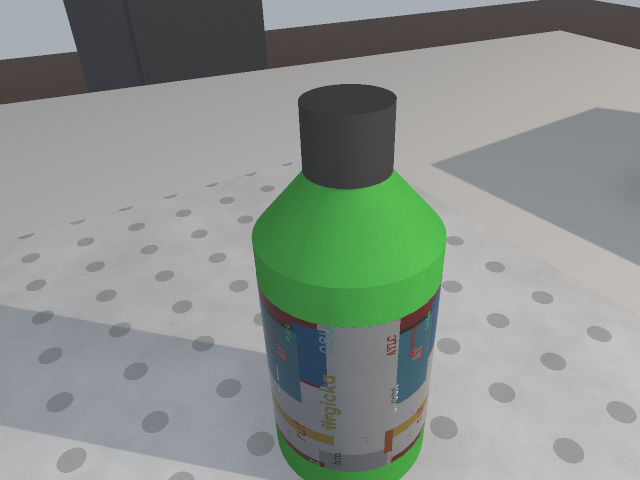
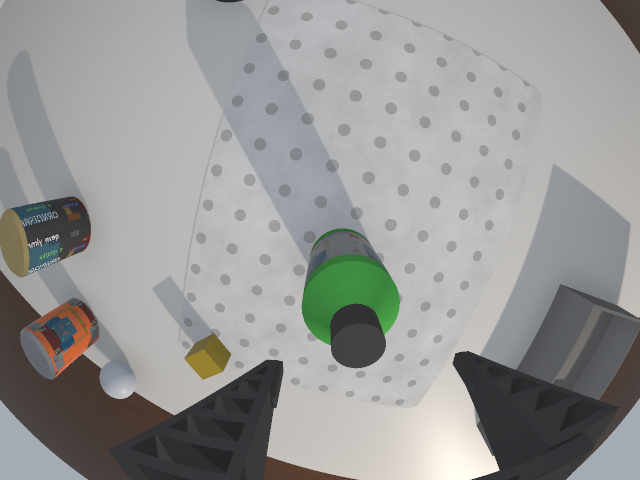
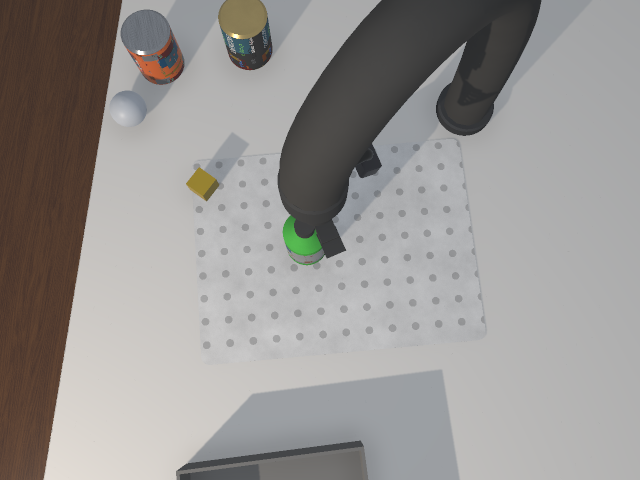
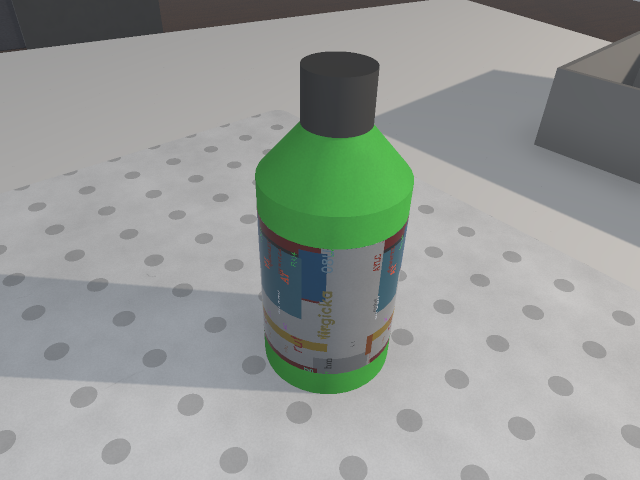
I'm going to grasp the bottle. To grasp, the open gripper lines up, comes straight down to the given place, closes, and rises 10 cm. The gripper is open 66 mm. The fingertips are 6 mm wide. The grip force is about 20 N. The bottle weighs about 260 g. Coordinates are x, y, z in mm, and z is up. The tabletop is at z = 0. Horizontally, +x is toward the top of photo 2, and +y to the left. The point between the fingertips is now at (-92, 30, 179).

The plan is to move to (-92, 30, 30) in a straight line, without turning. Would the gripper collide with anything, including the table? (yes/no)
yes
